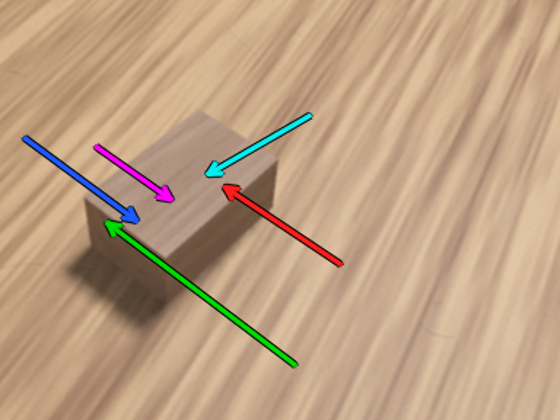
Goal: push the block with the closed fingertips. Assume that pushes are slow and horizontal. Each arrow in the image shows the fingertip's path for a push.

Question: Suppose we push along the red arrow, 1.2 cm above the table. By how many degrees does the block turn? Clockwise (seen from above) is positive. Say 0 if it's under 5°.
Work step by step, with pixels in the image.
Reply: The push goes from (340, 264) to (225, 187).
In the image, it goes mostly left.
The center of mass is at (183, 202). Projected to the push's height, it's at (183, 197).
The push's line passes above the center of mass.
Pushing left, above the center of mass, turns it counterclockwise.
Answer: -27
